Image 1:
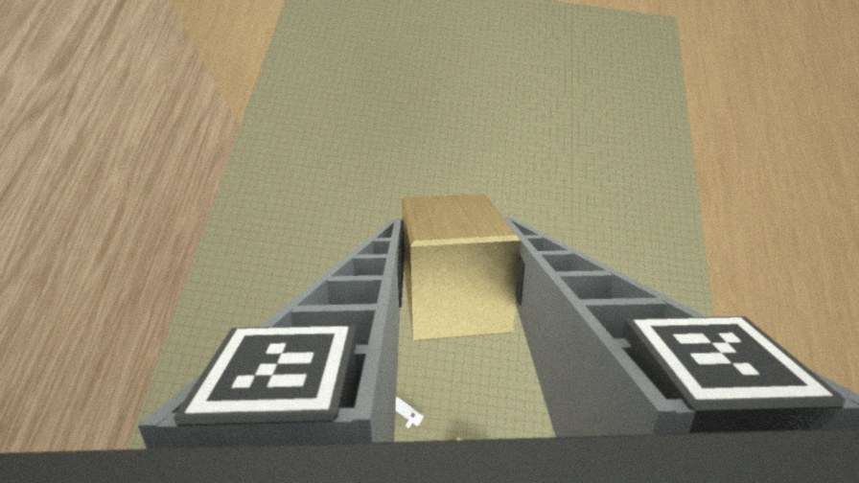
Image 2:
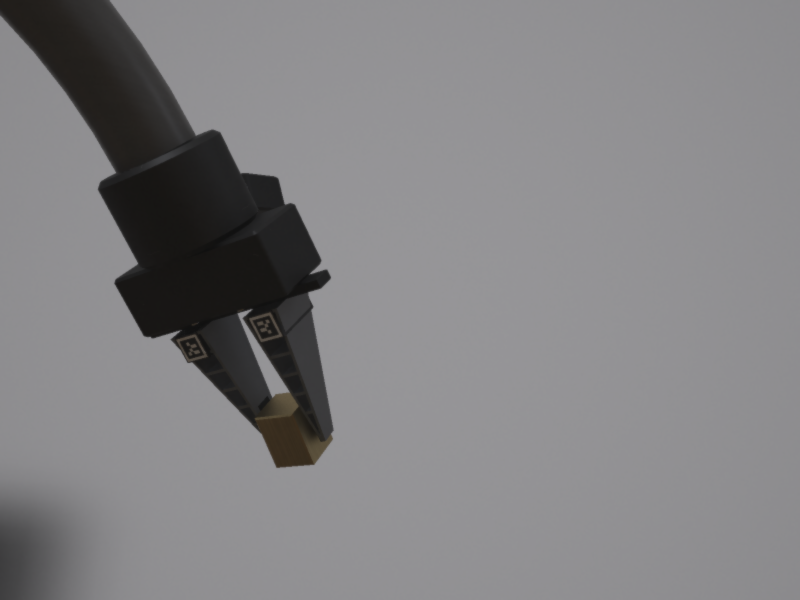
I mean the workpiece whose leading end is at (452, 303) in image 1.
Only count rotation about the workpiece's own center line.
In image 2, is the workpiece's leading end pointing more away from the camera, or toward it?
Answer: toward

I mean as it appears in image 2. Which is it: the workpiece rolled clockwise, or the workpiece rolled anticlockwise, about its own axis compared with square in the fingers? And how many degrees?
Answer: clockwise, 5.3°
